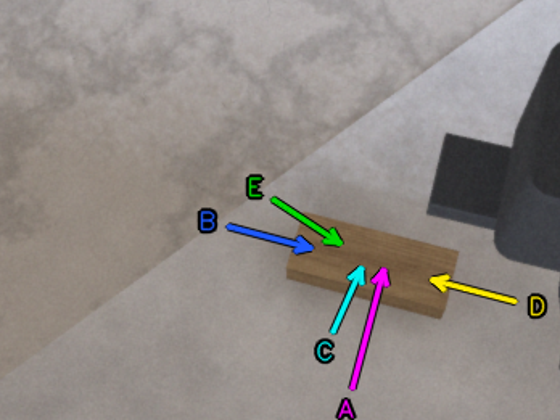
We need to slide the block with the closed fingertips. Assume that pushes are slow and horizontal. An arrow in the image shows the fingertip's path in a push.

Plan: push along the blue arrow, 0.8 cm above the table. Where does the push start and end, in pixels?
From (229, 226) to (310, 248)

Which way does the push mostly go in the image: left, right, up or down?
right

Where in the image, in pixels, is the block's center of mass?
(371, 265)

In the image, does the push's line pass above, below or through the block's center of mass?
Through it

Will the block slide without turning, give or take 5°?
Yes
